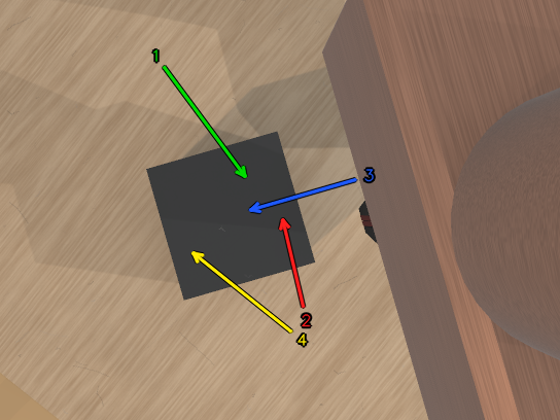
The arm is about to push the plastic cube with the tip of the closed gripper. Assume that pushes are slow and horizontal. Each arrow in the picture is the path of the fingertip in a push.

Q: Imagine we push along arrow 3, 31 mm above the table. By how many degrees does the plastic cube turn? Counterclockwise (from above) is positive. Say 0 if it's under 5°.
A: 0

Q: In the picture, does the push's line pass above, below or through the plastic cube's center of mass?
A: Through it

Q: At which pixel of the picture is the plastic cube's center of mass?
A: [232, 215]

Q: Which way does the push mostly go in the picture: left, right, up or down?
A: left

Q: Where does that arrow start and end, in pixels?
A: From [355, 179] to [251, 209]
